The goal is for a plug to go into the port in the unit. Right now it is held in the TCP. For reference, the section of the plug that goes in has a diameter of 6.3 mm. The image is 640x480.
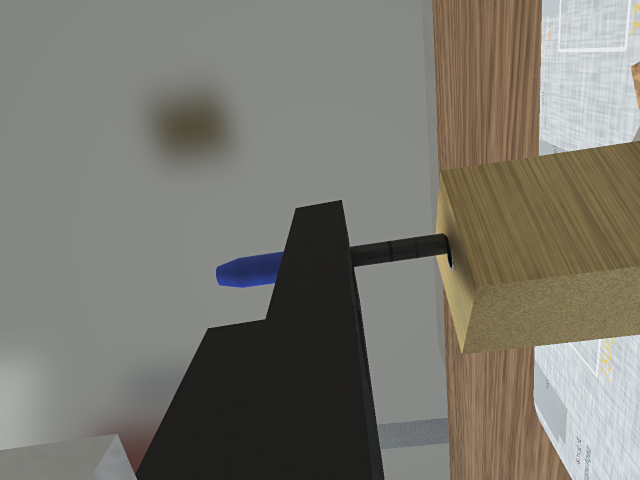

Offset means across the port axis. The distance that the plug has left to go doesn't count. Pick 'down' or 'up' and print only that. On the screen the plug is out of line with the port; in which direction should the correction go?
down
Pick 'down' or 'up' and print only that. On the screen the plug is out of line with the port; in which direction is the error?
up
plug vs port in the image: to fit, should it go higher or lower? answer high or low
low
